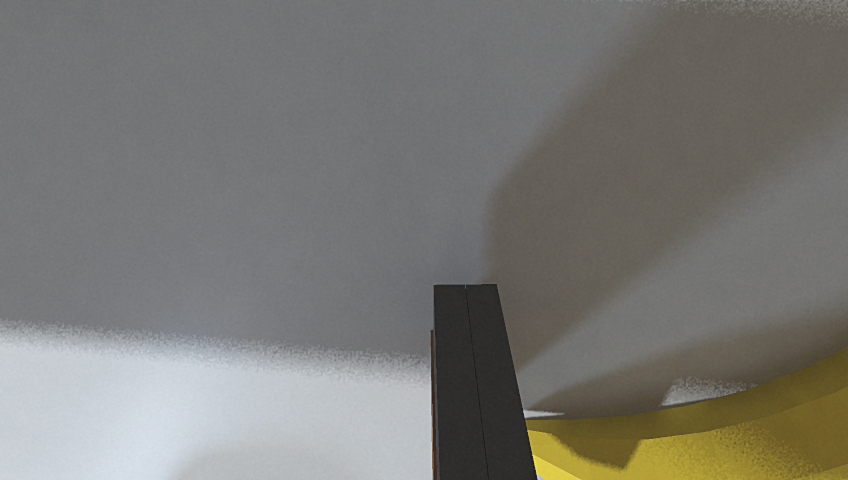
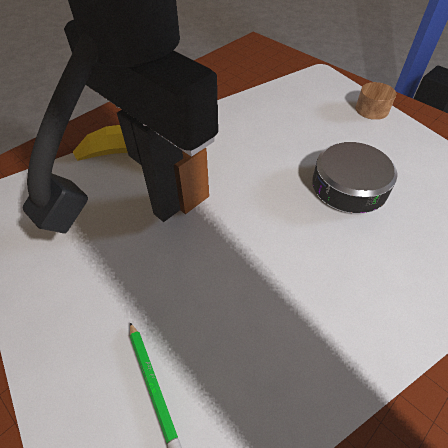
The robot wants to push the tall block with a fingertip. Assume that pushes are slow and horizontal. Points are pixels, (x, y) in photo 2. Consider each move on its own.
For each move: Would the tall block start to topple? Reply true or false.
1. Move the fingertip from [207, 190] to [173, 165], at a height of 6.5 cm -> true
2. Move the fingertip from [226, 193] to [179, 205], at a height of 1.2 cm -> false
